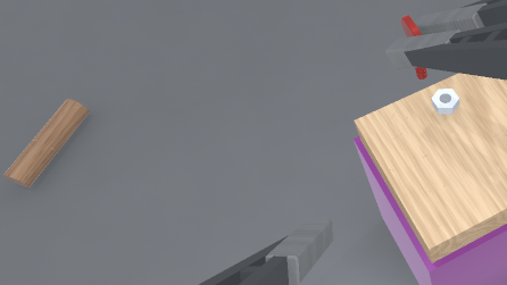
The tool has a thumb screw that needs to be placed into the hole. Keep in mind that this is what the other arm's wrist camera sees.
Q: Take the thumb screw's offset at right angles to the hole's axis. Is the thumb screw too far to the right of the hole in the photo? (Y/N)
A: N
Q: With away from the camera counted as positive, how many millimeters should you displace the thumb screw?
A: 2 mm
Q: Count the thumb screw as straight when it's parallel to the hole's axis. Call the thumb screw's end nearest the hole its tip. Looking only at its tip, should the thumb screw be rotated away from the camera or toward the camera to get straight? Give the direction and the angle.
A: Toward the camera, 4°
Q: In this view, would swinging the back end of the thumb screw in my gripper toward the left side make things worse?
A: Yes
